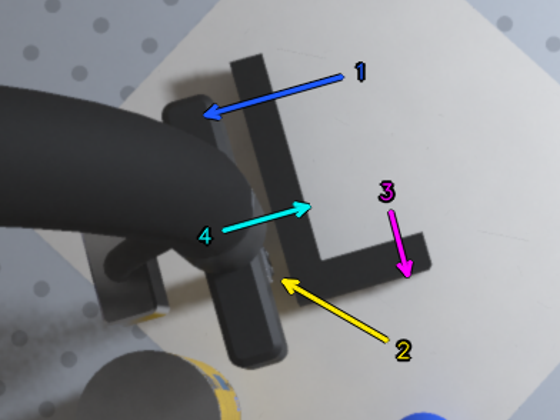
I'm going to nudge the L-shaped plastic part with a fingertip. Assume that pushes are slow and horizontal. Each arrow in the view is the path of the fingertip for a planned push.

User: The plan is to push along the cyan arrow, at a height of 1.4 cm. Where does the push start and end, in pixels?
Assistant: From (224, 230) to (307, 206)

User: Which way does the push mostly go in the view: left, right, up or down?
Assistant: right

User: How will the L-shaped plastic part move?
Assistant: It slides along with almost no turn.
